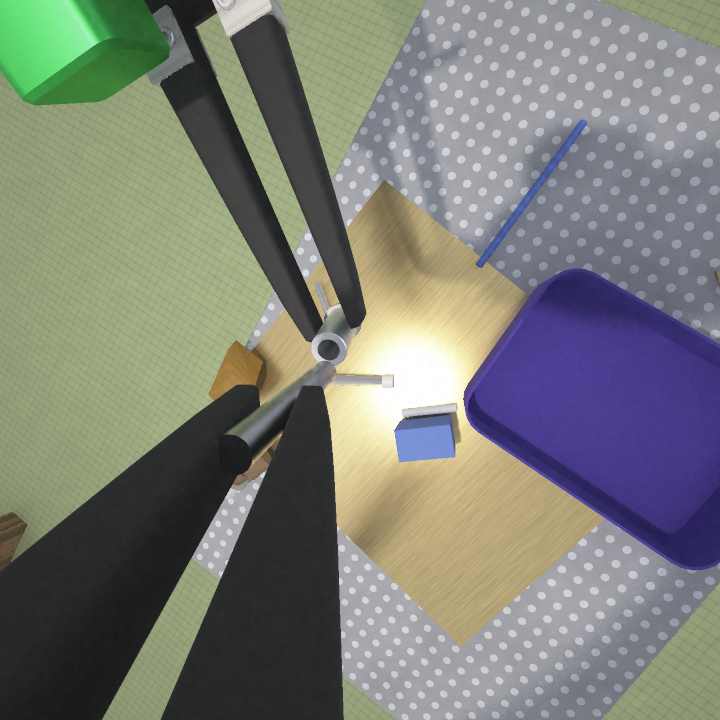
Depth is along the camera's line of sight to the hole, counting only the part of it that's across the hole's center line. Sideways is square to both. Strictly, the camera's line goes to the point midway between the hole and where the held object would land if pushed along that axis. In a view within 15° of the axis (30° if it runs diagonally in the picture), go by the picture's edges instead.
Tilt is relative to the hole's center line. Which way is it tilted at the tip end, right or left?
right

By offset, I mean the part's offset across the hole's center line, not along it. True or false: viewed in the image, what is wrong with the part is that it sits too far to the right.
True

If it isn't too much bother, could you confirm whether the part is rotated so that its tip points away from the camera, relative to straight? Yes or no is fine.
Yes
